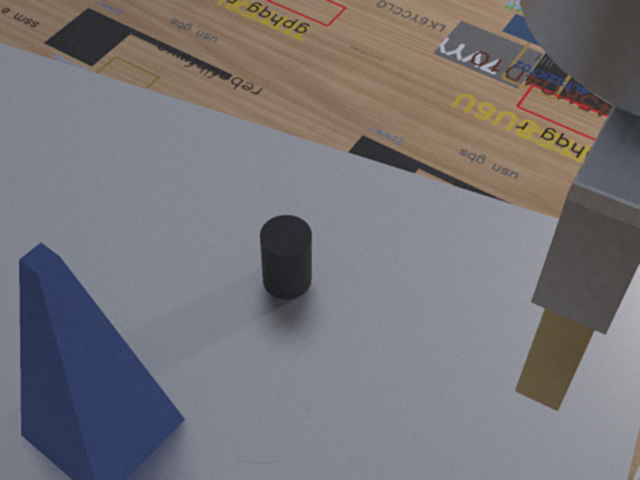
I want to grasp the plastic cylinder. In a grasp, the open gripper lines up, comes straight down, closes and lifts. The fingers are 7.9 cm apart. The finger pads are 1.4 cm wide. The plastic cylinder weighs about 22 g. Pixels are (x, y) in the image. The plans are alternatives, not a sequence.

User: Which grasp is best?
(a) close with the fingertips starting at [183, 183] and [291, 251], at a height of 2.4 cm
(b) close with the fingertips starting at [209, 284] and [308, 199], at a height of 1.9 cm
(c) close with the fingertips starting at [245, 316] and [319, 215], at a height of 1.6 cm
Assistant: (c)
